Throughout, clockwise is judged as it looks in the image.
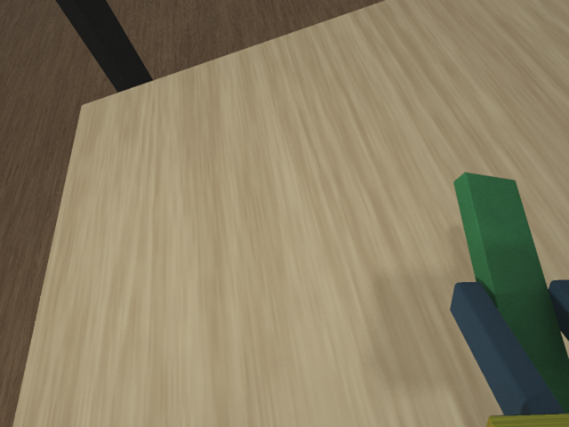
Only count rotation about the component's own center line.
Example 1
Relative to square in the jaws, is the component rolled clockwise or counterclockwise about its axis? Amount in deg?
Clockwise, 16°

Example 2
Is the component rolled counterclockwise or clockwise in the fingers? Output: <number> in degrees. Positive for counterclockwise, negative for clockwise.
-16
